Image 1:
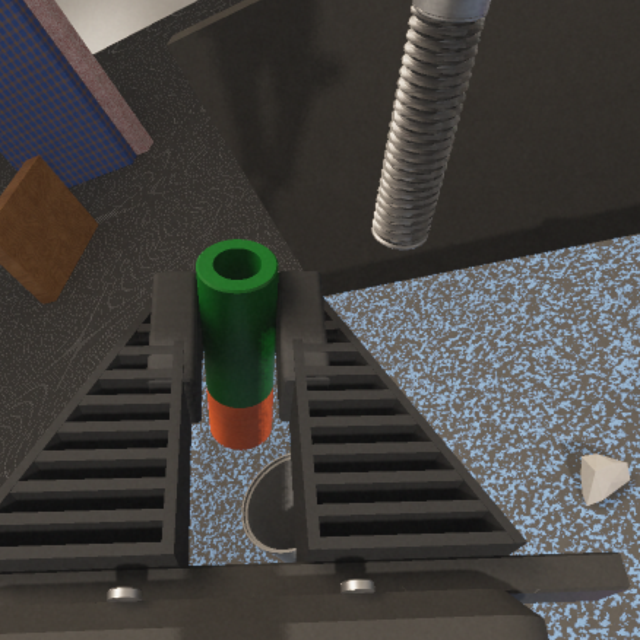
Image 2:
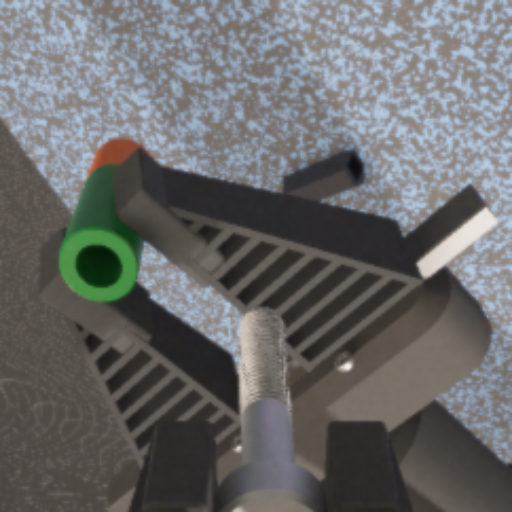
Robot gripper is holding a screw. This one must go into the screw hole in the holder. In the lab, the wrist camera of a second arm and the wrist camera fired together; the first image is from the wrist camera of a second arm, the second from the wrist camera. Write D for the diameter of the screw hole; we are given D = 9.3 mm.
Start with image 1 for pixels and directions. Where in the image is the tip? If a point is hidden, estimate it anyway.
(399, 233)
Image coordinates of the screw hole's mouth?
(237, 263)
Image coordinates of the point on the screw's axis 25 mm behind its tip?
(441, 43)
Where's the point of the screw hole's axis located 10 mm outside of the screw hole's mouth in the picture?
(236, 219)
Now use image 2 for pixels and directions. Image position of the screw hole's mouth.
(98, 266)
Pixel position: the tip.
(261, 326)
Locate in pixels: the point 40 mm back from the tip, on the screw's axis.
(268, 465)
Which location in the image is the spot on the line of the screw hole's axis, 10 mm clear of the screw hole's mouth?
(92, 290)
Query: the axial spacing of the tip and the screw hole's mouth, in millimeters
23.4 mm
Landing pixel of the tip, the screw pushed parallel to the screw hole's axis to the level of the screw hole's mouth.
(259, 267)
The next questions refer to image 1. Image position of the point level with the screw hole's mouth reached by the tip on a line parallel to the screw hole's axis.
(373, 347)
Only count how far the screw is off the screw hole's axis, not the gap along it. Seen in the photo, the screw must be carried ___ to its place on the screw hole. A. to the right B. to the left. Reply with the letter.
B
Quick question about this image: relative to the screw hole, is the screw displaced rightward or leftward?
It's displaced rightward.
